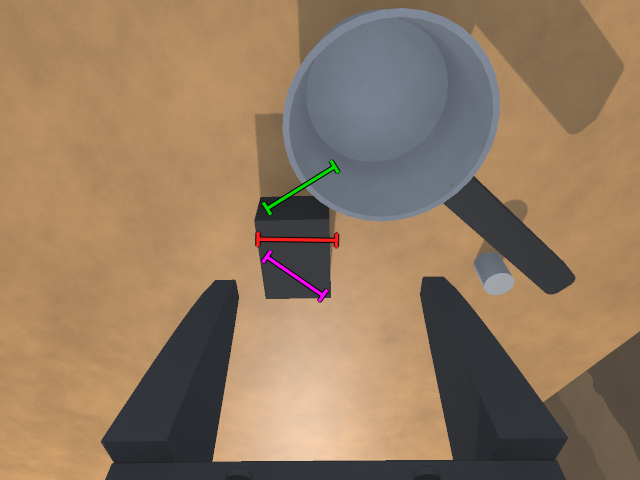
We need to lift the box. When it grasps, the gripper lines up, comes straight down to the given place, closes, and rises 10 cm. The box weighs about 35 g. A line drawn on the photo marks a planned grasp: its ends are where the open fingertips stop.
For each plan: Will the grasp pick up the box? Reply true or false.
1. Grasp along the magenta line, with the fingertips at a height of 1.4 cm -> false
